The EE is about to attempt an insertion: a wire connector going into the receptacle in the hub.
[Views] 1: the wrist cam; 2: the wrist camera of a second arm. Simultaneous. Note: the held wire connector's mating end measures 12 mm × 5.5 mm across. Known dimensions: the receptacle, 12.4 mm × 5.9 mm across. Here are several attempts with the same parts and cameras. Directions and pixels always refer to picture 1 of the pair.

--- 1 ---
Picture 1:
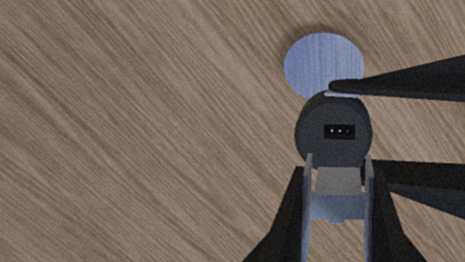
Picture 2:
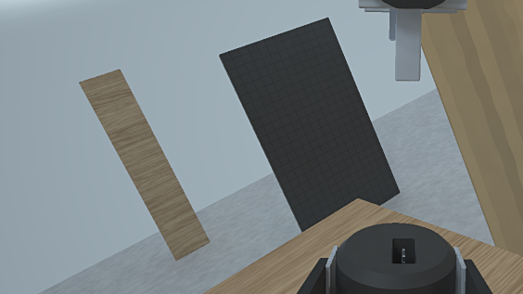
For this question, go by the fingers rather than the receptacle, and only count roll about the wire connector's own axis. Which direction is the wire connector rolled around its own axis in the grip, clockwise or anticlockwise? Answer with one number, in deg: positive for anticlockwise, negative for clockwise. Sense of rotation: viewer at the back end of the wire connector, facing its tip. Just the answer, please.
0

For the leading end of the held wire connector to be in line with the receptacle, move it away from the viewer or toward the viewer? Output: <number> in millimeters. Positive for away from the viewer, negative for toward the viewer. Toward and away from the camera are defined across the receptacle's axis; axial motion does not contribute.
0.0
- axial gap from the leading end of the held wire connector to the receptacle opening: 42.9 mm

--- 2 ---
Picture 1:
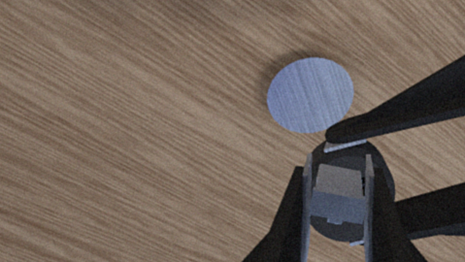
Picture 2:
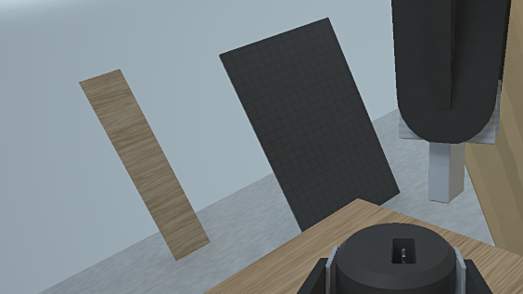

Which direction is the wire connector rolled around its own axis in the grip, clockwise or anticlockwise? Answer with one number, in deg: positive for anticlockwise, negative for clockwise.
-10

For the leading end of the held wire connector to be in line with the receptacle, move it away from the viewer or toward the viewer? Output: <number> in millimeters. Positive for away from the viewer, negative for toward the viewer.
10.4
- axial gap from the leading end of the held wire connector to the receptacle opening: 13.1 mm
